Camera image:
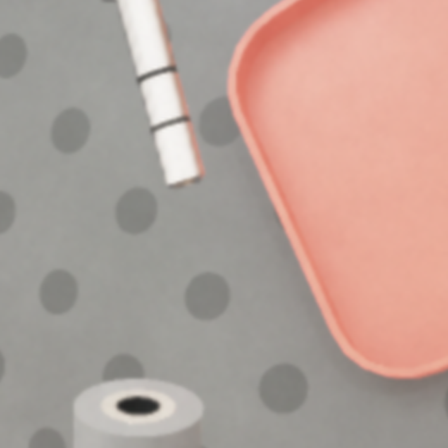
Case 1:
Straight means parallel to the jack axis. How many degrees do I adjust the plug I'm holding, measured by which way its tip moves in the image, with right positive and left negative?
-17°
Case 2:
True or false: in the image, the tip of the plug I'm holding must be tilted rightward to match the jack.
False
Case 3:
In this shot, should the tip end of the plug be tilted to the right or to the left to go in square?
It should be tilted to the left.
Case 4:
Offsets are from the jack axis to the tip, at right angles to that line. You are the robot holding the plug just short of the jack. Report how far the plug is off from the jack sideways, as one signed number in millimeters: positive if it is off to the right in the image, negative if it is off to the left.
+6.4 mm
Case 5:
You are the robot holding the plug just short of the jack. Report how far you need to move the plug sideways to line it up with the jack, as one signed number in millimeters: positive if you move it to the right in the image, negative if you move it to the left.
-6.4 mm
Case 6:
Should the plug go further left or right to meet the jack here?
left
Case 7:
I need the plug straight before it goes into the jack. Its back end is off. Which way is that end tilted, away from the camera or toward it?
Away from the camera.
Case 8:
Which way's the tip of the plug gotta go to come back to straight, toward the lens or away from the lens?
Away
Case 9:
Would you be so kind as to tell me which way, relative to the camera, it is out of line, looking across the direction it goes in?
Away from the camera
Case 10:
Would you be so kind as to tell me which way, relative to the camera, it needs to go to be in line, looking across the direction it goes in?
Toward the camera
